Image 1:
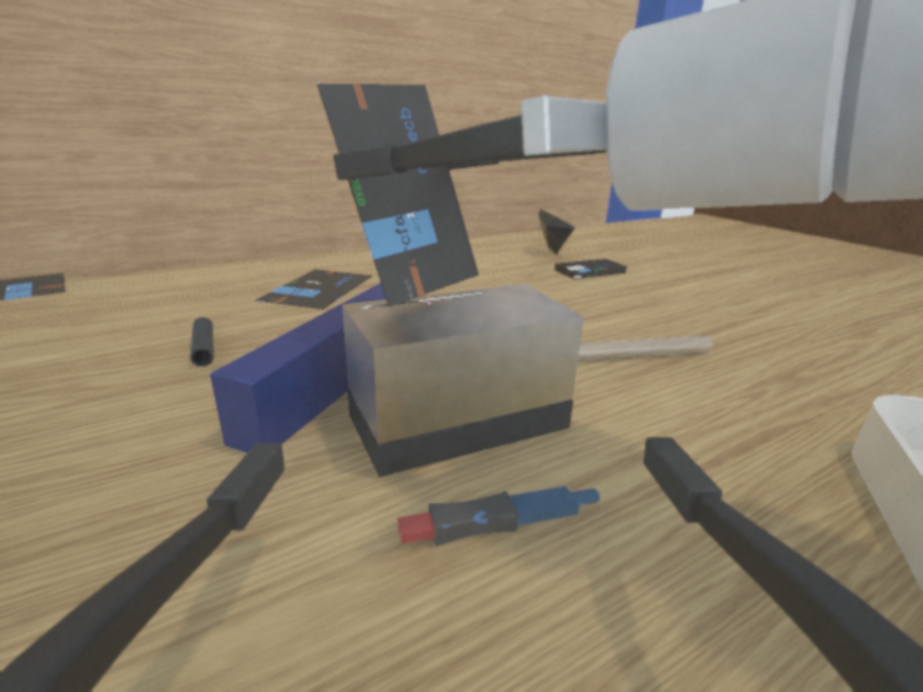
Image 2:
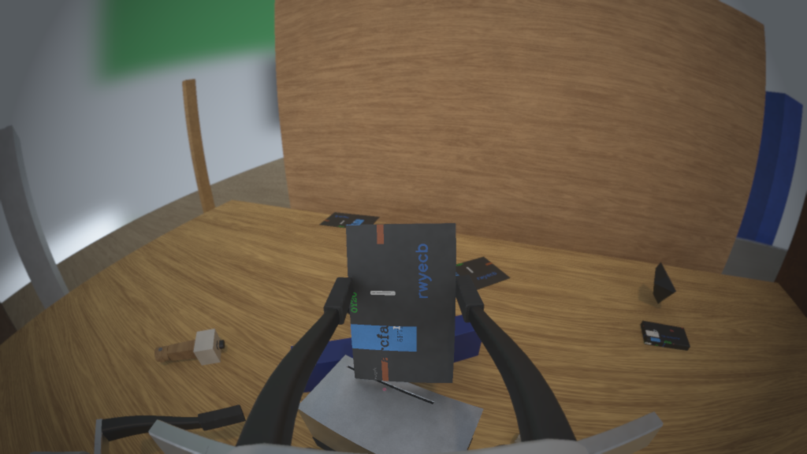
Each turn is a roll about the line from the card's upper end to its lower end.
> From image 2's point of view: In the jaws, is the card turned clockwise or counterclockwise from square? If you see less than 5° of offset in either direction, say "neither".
Clockwise

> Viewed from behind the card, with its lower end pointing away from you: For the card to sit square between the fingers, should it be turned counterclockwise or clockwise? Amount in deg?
Counterclockwise, 7°
